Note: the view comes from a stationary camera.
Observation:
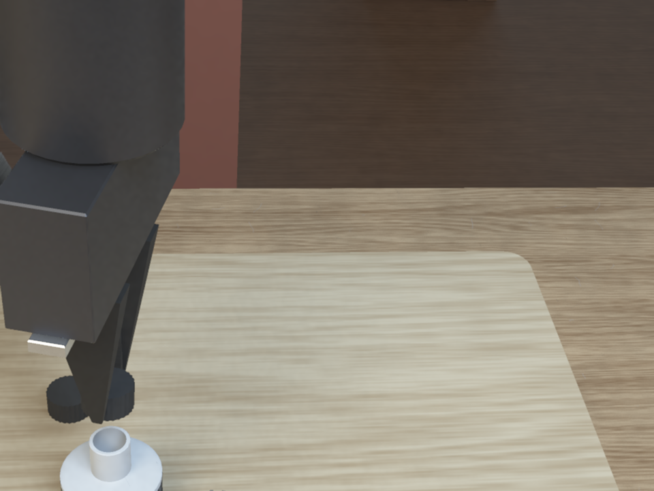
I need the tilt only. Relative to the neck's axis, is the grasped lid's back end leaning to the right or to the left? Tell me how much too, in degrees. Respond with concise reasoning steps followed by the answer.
Lower end at [107, 404]
10 mm back along its center line: [107, 387]
If it were straight, that would be at [106, 388]
The difference has a component of 1.1 px to the right
At about 2.24 px/mm, that's 1.1 / 2.24 = 0.5 mm
Its back end leans asin(0.5 / 10) = 3° that way, so its lower end points to the left
So: 3° right
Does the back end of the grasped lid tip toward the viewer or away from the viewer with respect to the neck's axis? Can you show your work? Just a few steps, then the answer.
If it were straight, the grasped lid would be seen about 46° from end-on
It's seen about 52° from end-on
Its back end leans 52 - 46 = 6° away from the viewer, so its lower end points toward the viewer
So: Away
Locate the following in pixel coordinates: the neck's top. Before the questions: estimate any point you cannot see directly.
[109, 440]
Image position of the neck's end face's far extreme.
[108, 425]
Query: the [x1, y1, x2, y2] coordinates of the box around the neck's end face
[88, 425, 130, 455]
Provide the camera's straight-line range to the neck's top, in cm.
57.9 cm
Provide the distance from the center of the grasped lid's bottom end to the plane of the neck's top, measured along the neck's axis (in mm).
23.2
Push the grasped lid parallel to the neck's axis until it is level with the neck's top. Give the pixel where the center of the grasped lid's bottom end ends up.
[109, 440]
